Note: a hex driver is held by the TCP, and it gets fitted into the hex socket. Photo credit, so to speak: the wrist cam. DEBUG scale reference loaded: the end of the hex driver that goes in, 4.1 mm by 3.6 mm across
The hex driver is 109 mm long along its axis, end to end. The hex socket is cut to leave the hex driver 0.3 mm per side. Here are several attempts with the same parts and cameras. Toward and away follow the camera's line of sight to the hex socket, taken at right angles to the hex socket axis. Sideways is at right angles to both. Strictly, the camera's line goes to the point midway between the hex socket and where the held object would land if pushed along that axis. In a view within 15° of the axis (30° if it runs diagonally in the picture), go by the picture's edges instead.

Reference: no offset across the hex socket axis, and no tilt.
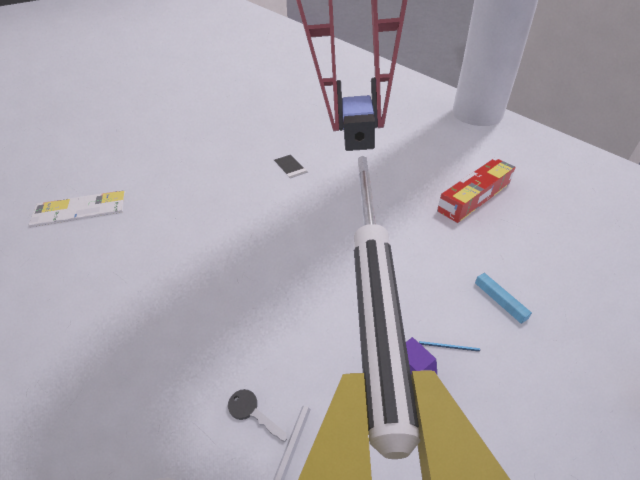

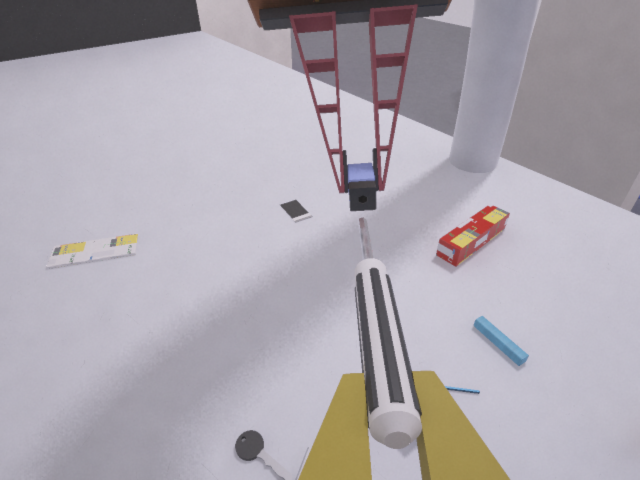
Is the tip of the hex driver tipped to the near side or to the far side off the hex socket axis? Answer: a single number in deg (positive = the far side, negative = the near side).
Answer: 14.0
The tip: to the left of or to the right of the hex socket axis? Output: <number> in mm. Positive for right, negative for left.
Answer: -1.5
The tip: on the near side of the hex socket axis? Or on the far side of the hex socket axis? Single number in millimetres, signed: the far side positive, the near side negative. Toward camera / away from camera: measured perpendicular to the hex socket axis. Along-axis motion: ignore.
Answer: -3.2
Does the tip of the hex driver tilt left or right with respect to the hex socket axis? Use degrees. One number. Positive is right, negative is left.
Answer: -1.3
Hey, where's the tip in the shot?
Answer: [362, 220]
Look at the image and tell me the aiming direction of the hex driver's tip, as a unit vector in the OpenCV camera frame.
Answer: [0.02, -0.47, 0.88]

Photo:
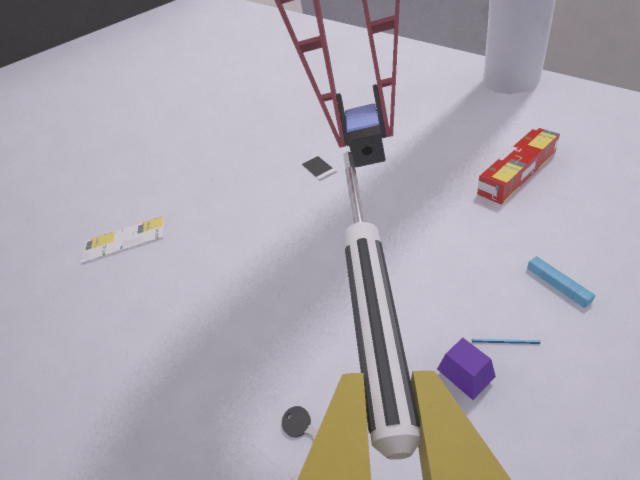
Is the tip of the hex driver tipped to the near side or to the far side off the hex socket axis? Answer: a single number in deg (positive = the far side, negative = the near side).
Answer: -0.5
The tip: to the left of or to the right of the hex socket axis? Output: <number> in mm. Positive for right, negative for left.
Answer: -7.9
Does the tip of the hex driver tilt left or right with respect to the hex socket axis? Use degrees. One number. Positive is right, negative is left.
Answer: -2.5
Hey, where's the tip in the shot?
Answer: [347, 154]
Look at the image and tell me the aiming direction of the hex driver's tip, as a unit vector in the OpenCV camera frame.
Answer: [-0.06, -0.75, 0.66]

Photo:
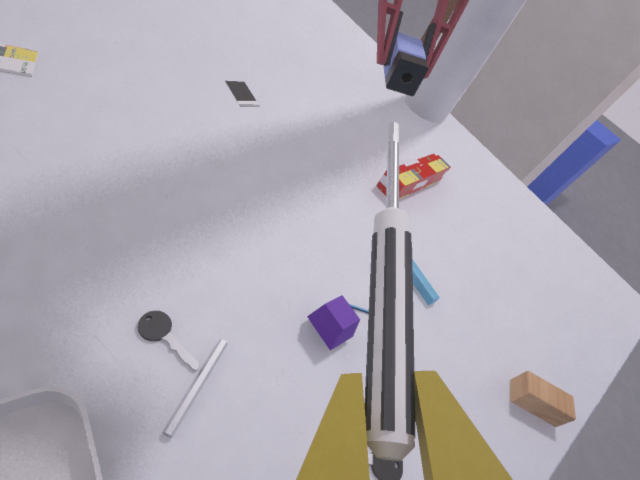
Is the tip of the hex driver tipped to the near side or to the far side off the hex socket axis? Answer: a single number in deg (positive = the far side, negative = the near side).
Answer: -4.0
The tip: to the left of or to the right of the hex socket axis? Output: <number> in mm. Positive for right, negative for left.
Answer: -7.7
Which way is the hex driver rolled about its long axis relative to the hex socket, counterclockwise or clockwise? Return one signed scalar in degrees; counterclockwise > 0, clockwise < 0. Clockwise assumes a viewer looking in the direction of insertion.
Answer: 22.1
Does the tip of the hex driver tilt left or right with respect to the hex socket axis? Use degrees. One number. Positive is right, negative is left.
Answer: 5.7
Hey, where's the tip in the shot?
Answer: [393, 125]
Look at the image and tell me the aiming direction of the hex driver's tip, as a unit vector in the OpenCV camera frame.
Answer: [0.10, -0.84, 0.53]

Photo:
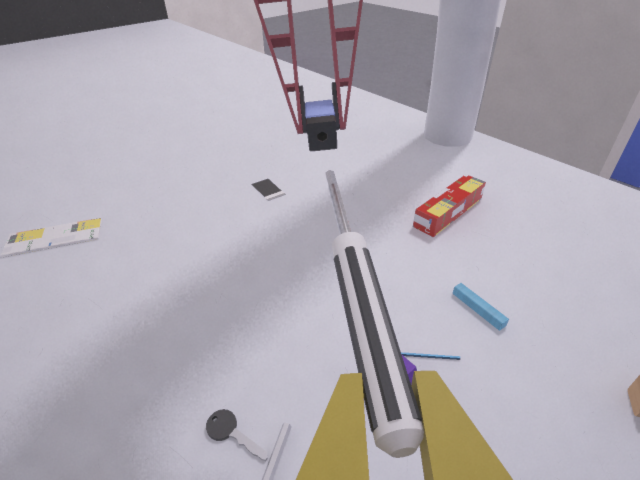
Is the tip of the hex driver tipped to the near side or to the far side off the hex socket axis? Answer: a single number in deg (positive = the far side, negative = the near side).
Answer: -1.1
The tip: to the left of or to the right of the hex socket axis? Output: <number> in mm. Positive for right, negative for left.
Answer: 1.3
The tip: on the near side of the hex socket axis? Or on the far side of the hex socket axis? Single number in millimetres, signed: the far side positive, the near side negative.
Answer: 4.5
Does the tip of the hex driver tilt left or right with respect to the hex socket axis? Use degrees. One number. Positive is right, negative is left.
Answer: -4.5
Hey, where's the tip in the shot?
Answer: [329, 173]
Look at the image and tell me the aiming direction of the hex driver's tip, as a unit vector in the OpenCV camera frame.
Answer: [-0.13, -0.68, 0.72]

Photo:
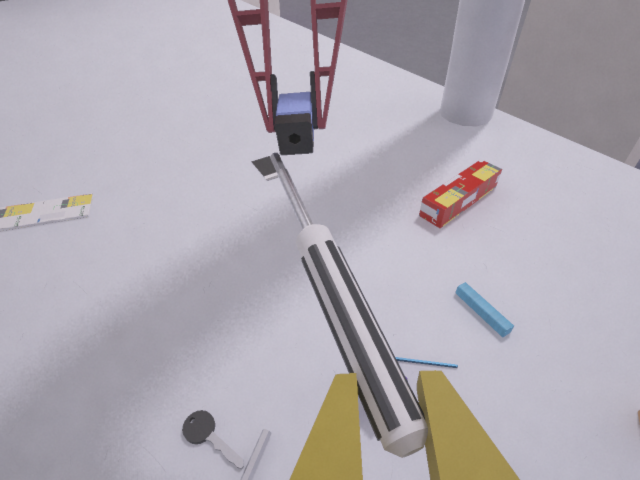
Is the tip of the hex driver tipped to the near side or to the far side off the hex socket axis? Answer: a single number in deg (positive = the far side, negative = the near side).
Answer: -0.9
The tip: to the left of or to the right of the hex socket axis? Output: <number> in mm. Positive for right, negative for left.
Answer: -6.7
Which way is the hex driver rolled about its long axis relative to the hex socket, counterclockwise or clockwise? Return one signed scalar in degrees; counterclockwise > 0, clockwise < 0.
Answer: 18.1
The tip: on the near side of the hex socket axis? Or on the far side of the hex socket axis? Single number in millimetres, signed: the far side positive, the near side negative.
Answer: 7.4
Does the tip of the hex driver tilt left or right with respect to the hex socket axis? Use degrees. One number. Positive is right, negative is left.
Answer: -20.9
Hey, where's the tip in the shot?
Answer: [274, 156]
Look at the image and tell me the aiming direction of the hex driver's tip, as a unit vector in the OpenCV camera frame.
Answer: [-0.35, -0.73, 0.59]

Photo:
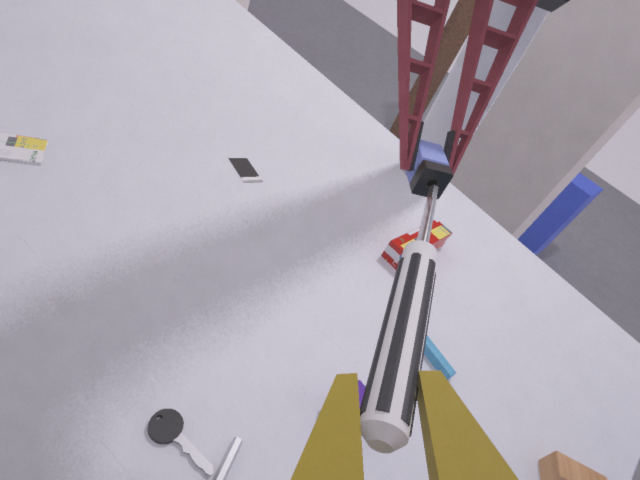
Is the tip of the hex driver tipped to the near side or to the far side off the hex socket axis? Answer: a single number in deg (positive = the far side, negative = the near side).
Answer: 12.6
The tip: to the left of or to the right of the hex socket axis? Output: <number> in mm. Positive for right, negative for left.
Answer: 0.1
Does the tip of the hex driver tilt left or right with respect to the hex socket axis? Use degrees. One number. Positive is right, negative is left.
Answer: 14.8
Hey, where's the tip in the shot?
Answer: [433, 188]
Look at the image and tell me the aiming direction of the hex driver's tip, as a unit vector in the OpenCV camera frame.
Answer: [0.31, -0.61, 0.73]

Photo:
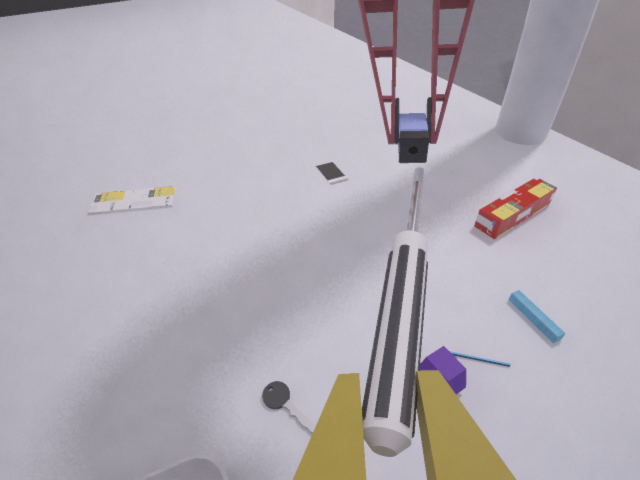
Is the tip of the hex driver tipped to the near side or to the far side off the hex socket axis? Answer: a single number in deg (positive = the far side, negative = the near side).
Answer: 3.4
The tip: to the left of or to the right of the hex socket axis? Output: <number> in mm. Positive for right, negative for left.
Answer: 1.6
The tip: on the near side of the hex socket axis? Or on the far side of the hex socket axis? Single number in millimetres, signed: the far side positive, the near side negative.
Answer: -8.6
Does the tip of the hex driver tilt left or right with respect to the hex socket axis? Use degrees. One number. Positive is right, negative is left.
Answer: 7.5
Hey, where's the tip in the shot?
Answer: [419, 170]
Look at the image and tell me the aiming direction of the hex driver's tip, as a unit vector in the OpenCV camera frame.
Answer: [0.24, -0.68, 0.69]
